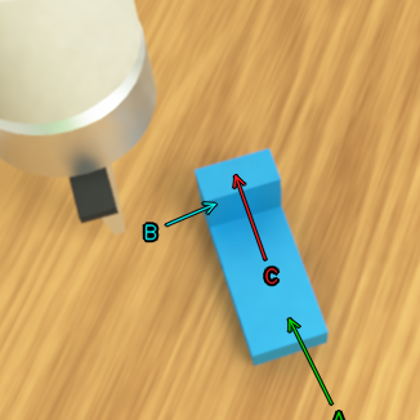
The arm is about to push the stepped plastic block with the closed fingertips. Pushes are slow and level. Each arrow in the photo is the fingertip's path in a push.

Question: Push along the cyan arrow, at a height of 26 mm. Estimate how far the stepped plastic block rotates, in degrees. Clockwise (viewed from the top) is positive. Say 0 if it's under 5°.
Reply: 10
